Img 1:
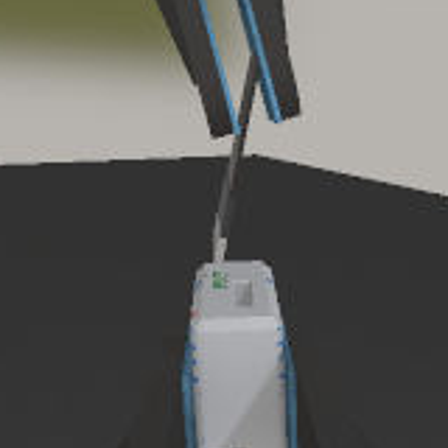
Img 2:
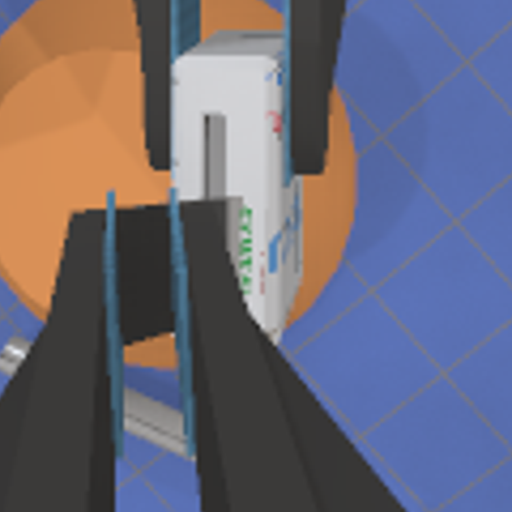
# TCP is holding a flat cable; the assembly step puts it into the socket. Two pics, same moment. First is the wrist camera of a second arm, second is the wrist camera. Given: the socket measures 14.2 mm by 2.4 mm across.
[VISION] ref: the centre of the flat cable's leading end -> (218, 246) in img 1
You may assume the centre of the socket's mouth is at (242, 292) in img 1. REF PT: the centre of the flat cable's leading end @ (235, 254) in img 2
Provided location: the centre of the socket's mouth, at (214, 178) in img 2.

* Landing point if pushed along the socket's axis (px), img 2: (242, 242)

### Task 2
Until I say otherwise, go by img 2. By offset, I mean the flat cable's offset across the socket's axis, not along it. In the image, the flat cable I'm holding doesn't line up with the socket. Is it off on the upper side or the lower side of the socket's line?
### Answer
lower

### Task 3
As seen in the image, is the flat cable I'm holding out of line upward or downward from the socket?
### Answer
downward
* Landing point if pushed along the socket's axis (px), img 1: (219, 281)

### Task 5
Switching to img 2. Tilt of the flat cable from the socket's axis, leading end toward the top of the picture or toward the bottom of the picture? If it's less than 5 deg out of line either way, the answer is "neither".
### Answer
Down

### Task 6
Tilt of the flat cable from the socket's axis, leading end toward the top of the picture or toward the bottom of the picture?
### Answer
Down

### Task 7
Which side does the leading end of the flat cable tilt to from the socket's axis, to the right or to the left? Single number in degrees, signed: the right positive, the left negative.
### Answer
+13

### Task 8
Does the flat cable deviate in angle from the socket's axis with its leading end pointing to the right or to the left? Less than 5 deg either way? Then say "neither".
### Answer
Right
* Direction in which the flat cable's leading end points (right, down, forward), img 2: [0.37, 0.16, 0.92]

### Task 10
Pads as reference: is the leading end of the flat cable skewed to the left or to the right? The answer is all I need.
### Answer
Right
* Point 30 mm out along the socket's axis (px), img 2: (162, 245)

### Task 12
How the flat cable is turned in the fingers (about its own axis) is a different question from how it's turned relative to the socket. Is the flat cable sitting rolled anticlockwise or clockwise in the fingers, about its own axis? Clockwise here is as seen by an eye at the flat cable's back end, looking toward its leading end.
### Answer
Clockwise
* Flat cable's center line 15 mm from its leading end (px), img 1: (236, 152)
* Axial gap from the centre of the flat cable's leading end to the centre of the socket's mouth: 5.4 mm
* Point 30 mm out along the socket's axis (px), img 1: (233, 84)
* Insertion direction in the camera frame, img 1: [0.04, 0.99, 0.12]

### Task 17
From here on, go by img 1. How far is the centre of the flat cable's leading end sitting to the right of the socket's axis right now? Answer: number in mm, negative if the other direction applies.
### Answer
-3.2

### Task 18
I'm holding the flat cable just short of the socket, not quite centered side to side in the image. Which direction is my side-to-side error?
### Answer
Leftward.
